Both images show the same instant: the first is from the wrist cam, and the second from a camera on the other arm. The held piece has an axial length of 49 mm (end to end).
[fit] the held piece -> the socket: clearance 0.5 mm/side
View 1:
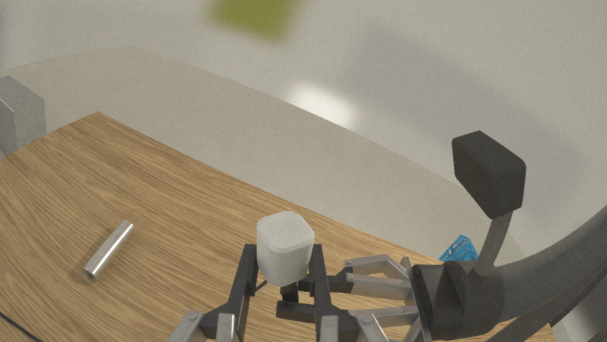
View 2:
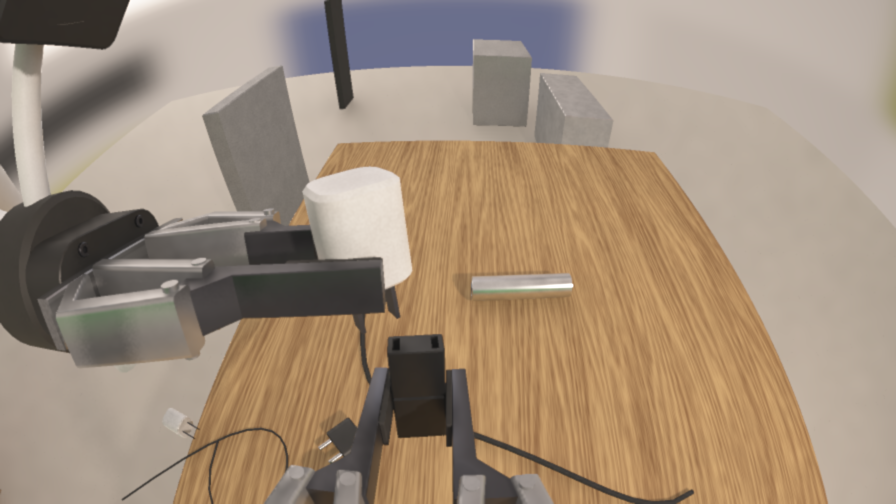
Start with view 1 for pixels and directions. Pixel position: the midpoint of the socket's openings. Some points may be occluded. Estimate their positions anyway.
(289, 275)
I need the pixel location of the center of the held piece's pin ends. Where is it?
(280, 284)
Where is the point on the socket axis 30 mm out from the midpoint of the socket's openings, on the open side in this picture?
(287, 242)
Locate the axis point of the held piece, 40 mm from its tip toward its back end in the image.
(284, 240)
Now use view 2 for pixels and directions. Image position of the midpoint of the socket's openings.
(415, 343)
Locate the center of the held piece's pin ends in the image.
(377, 322)
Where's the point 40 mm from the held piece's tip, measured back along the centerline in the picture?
(354, 209)
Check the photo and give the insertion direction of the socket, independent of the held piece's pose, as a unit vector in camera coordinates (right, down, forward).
[0.01, 0.94, 0.34]
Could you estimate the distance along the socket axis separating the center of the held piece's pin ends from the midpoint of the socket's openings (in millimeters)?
5.7 mm
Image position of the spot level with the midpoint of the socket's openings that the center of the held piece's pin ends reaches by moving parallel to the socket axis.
(379, 336)
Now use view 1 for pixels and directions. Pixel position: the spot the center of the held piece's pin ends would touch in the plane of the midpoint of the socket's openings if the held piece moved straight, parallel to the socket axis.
(280, 289)
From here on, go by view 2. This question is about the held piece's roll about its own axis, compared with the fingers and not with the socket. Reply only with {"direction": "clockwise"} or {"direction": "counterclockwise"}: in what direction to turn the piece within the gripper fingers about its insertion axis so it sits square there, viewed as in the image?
{"direction": "clockwise"}
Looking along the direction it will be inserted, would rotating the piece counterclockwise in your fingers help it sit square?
No
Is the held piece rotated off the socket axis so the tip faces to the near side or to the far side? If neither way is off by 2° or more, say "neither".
far side
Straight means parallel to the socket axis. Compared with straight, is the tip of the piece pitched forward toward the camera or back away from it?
The tip is pitched back away from the camera.
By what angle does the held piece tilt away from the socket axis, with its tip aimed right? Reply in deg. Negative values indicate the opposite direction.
5
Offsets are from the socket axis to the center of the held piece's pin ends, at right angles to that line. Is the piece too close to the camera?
No.
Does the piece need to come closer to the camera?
Yes.
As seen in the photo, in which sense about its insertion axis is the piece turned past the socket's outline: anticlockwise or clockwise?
anticlockwise
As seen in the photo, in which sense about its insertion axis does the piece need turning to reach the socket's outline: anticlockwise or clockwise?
clockwise
